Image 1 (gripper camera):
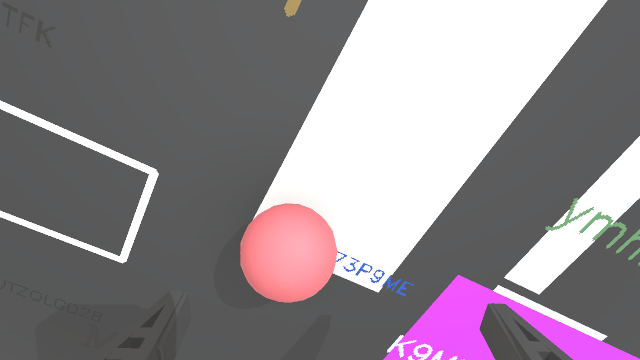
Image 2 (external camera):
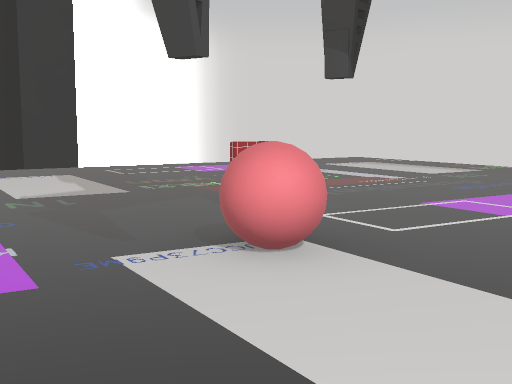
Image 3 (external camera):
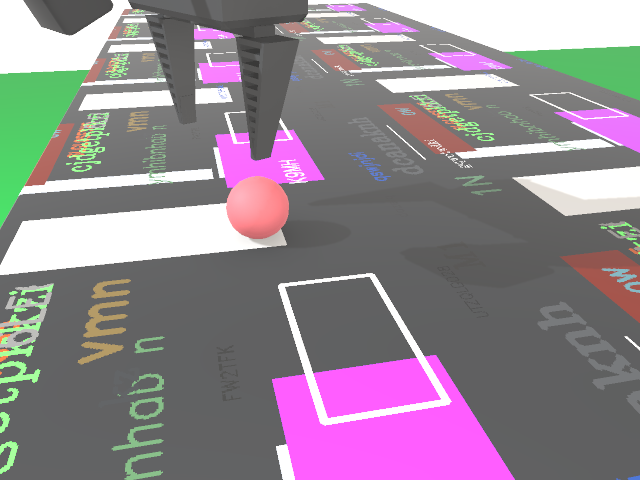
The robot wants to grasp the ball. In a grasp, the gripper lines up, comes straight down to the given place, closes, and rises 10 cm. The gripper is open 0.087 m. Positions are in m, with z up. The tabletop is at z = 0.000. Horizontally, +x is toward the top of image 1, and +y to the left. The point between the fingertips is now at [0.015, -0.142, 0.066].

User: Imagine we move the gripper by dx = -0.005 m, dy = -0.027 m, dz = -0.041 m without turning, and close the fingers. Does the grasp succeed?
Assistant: No.
